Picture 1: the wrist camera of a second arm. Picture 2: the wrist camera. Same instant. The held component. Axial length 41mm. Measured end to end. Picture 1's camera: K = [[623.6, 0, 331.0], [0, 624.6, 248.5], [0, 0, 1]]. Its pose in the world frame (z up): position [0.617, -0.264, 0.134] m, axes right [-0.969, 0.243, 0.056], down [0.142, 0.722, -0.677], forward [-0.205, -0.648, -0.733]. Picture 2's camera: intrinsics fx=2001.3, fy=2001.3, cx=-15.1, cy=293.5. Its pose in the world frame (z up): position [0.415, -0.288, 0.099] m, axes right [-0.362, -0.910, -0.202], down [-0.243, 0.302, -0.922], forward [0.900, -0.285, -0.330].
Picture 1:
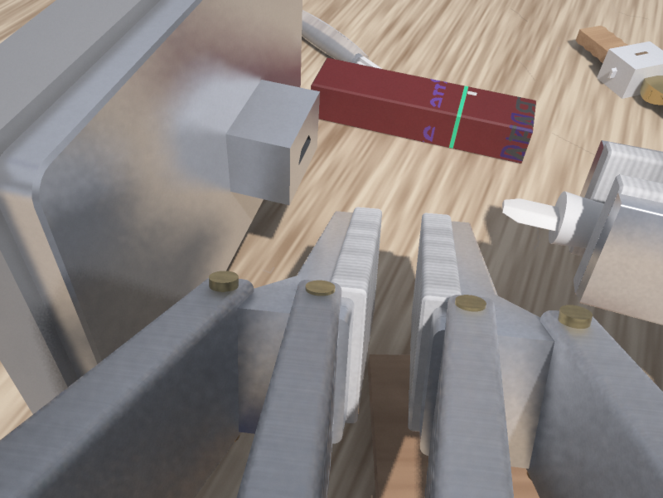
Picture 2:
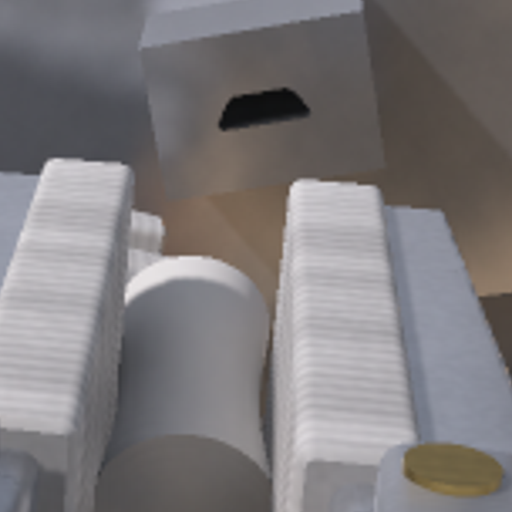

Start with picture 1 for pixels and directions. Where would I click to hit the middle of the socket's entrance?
x=304, y=147
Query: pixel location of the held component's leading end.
x=503, y=205
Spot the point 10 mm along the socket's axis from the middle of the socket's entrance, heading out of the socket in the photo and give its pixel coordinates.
x=346, y=157
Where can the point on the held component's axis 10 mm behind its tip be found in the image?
x=550, y=215
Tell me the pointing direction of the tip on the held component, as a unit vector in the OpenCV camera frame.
[-0.97, -0.23, 0.11]
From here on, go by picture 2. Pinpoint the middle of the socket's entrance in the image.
x=262, y=108
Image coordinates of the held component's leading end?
x=193, y=270
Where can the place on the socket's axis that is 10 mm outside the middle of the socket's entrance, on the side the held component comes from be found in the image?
x=262, y=137
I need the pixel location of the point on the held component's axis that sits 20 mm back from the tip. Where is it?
x=189, y=374
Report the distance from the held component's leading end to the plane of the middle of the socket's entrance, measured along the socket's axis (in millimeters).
45.8
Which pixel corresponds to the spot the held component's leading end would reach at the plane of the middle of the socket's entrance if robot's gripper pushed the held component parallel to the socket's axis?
x=210, y=111
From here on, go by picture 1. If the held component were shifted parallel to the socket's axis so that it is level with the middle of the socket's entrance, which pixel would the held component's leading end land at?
x=298, y=159
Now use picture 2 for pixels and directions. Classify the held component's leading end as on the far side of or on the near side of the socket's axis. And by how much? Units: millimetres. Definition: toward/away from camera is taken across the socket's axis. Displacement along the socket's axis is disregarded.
0.6 mm to the far side
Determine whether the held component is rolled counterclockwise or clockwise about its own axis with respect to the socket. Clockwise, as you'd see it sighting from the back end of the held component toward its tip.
Clockwise
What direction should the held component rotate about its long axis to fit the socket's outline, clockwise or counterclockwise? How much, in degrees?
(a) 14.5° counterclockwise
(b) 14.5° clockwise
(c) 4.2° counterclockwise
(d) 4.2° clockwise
a
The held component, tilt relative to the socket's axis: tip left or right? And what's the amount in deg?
1.4° left
